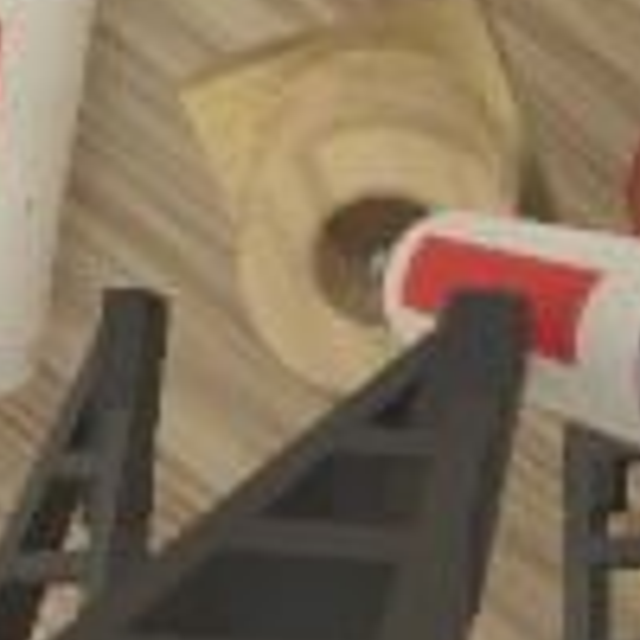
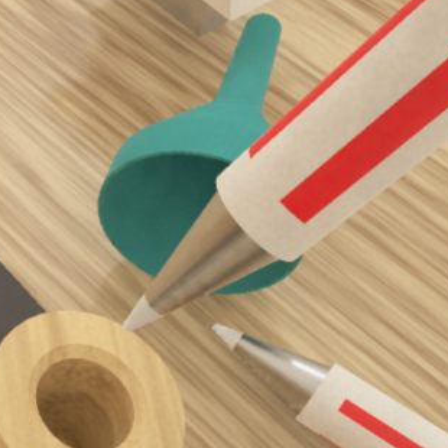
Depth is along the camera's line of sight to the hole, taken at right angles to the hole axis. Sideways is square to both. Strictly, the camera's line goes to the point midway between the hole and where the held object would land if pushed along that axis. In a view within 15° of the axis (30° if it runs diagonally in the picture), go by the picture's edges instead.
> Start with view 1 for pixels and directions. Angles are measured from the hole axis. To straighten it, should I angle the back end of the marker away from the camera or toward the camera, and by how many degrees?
Away from the camera, 14 degrees
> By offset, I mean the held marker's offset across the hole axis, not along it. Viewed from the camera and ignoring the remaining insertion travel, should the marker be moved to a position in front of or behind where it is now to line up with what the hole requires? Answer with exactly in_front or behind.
behind
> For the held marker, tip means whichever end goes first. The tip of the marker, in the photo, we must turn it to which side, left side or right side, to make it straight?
right
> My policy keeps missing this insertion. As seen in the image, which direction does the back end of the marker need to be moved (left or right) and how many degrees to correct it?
Left, 17 degrees
